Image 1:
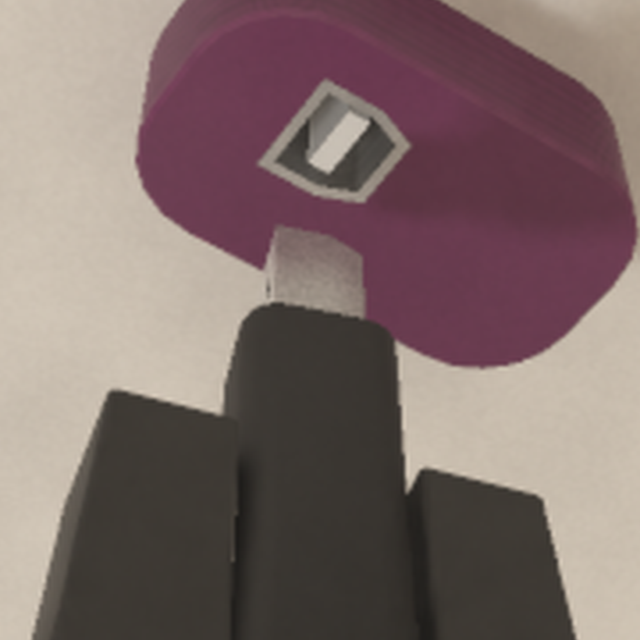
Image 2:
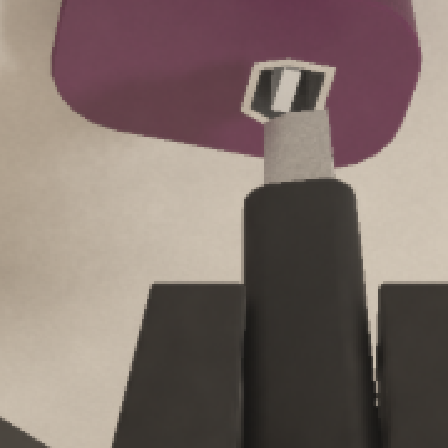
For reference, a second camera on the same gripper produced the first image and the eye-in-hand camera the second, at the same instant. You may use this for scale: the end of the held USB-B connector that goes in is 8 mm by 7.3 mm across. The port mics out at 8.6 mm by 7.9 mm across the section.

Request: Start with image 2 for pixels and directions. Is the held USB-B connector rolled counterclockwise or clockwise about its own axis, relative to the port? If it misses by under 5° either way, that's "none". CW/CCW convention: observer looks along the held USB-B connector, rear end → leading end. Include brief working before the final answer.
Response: Across its leading end, its midline runs from (266, 140) to (330, 133)
Matched to the port, that would run from (266, 131) to (329, 142)
So it's rolled about 20° counterclockwise
Answer: Counterclockwise

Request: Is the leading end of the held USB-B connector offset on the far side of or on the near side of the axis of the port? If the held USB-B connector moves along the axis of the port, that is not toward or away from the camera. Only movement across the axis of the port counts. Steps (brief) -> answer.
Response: Image 2: leading end at (298, 136), port at (286, 94)
Image 1: leading end at (309, 273), port at (338, 148)
Let g be the gap along the axis, d the offset away from image 2's camera, and s the offset to the right in image 2
s ≈ 1.3 mm
In image 2 it looks 4.8 mm out along the axis: 0.59 g + 0.81 d - 0.01 s = 4.8
In image 1 it looks 10.0 mm out along the axis: 0.58 g - 0.77 d - 0.26 s = 10.0
Solving: g = 13.1 mm, d = -3.6 mm
Answer: Near side

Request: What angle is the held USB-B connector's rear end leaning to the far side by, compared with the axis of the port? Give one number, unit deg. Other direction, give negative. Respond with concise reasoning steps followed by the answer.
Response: If it were straight, the held USB-B connector would be seen about 38° from end-on
It's seen about 43° from end-on
Its rear end leans 43 - 38 = 5° to the far side, so its leading end points to the near side
Answer: 5
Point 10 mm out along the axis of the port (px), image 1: (339, 220)
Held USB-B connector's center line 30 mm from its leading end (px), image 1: (309, 538)
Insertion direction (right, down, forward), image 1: [0.02, -0.47, 0.88]
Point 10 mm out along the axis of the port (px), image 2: (287, 145)
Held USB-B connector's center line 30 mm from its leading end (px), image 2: (309, 358)
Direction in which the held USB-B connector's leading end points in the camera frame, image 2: [-0.04, -0.54, 0.84]
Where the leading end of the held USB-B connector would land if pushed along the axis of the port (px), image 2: (296, 70)
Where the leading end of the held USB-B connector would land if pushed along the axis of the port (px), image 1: (311, 176)

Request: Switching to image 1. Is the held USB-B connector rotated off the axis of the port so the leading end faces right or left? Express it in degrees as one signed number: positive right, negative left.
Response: -1
